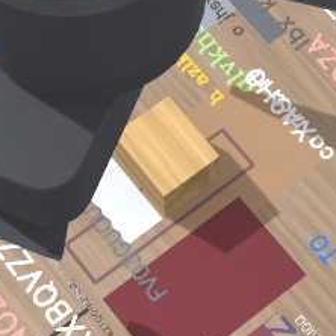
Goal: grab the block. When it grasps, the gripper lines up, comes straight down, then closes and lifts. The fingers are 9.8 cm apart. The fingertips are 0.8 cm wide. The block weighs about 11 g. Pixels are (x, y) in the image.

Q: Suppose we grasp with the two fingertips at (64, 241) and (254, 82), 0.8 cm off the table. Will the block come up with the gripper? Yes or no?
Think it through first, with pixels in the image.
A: Way in: clear.
The fingers overlap it by 1.4 cm from their tips.
Width at the pads: 2.6 cm
Once gripped, the pads press on it head-on.
Weight: about 11 g
Center of mass: (166, 156), 0.1 cm horizontally from the middle of where it's gripped
The pads can hold that.
Answer: Yes
